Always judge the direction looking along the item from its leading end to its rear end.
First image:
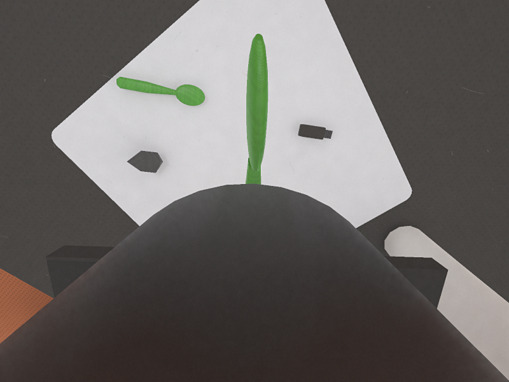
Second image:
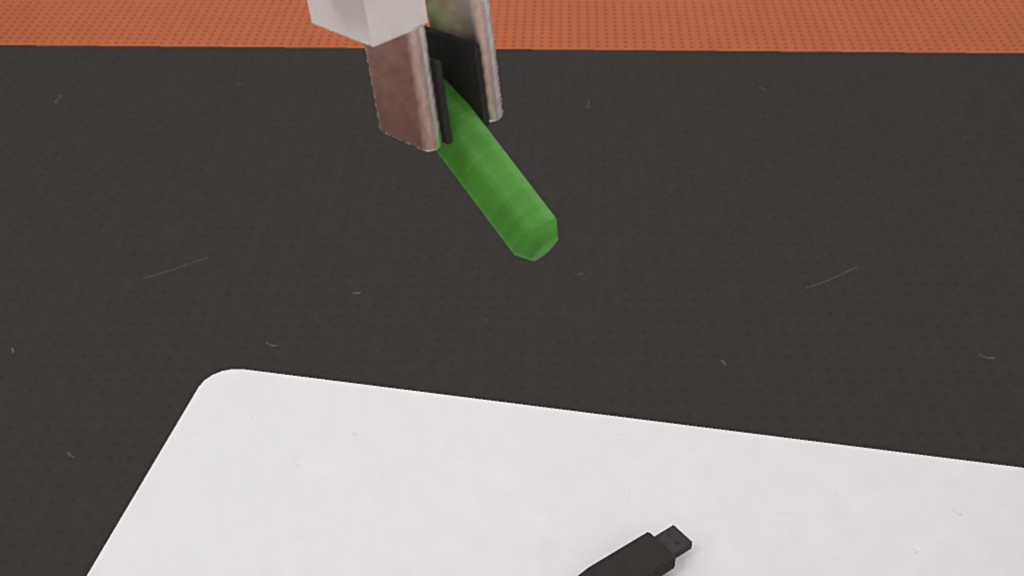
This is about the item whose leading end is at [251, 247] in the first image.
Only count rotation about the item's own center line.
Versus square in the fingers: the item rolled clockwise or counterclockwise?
Clockwise

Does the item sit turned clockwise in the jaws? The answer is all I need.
Yes
